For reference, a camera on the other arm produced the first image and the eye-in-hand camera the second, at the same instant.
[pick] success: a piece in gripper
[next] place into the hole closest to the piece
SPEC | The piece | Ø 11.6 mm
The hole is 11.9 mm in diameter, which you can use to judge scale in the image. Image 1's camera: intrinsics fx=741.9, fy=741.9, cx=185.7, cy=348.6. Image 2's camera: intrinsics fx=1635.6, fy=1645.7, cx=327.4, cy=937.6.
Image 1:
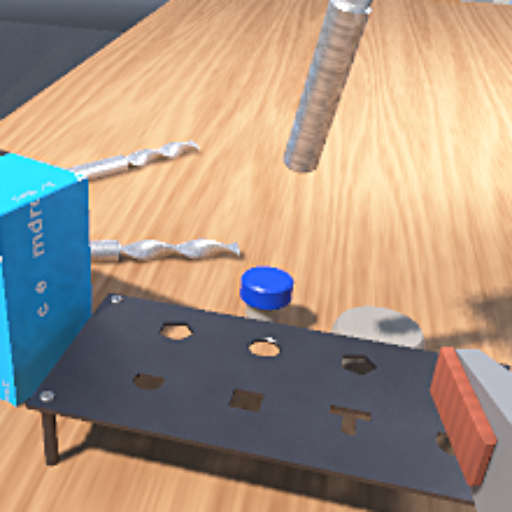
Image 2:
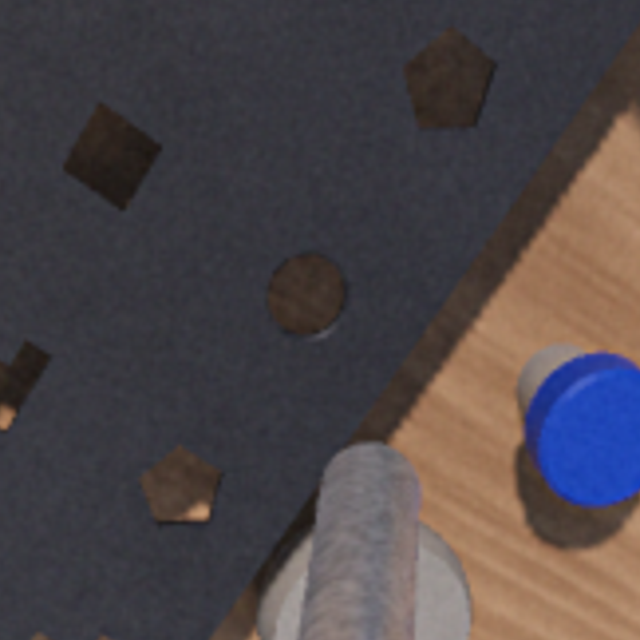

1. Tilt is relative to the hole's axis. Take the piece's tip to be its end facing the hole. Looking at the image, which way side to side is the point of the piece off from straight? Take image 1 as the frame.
Left
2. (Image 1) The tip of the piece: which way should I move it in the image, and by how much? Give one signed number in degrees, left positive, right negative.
-9°
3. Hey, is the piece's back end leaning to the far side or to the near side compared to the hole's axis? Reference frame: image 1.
near side
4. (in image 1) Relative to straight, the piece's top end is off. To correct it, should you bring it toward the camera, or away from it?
away
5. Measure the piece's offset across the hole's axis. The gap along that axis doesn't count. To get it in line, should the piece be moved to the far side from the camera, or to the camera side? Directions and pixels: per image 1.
To the far side from the camera, 6.2 mm.
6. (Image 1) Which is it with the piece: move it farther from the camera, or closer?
Move it farther from the camera, 6.2 mm.
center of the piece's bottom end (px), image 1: (299, 164)
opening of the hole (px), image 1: (264, 346)
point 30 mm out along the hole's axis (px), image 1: (273, 278)
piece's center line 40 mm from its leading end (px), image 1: (337, 45)
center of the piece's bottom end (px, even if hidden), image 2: (371, 487)
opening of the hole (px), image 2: (308, 297)
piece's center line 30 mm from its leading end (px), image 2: (359, 607)
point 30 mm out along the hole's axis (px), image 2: (349, 359)
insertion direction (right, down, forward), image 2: [-0.20, -0.59, 0.78]
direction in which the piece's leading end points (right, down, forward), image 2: [0.06, -0.62, 0.78]
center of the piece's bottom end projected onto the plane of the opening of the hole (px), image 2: (261, 300)
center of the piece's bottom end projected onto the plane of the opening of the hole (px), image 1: (273, 356)
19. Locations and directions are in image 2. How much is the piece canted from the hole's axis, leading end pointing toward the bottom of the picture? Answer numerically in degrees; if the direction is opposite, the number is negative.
-2
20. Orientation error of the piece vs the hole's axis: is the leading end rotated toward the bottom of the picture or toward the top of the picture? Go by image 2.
up
